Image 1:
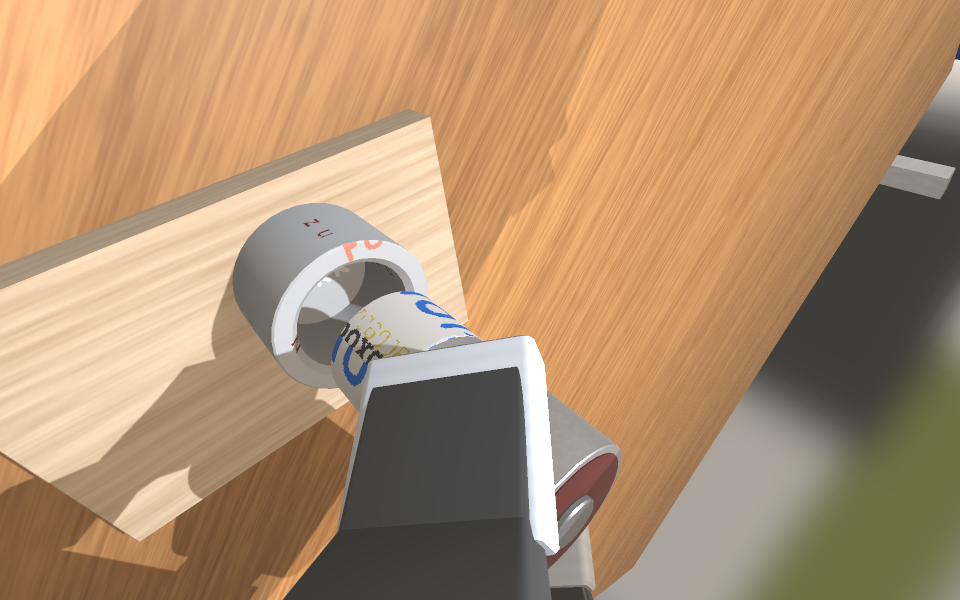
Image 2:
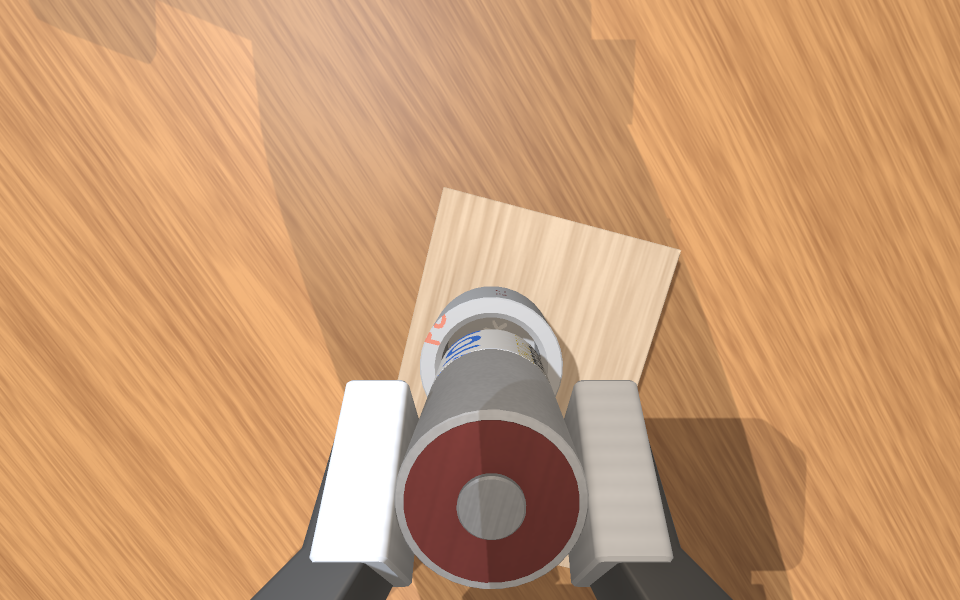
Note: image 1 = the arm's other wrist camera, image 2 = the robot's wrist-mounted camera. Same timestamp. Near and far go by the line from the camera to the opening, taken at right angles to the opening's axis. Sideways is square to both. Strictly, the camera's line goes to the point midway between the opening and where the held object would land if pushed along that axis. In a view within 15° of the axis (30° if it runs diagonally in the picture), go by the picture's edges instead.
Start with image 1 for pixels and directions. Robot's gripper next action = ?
It's lined up and straight, so slide it straight in.
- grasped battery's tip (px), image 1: [388, 345]
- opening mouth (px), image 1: [359, 319]
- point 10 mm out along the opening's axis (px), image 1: [381, 341]
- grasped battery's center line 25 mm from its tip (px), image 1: [462, 416]
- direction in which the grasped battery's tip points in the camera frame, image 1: [-0.66, -0.45, 0.60]
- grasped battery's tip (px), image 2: [491, 382]
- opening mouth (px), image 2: [491, 368]
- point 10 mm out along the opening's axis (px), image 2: [491, 380]
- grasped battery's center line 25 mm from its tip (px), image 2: [491, 425]
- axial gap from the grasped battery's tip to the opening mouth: 12.3 mm
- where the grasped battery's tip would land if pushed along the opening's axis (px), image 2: [491, 367]
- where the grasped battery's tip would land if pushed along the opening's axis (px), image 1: [360, 318]
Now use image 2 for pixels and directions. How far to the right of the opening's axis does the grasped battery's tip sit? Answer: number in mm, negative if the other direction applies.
0.0
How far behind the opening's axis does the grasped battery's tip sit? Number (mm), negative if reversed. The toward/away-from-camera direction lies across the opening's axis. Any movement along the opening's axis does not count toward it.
-0.4
